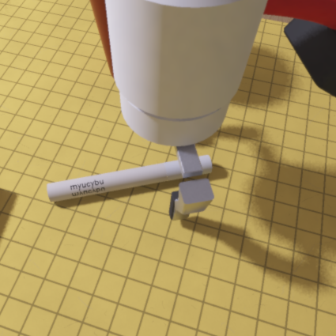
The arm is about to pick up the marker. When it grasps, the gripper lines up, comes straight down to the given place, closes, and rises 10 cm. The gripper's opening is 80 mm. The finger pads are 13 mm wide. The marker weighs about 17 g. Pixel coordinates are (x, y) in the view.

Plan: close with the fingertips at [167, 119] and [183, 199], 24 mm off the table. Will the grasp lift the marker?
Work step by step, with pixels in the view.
Way in: clear.
Between the pads: nothing. They close 8 mm short of it.
Answer: No.
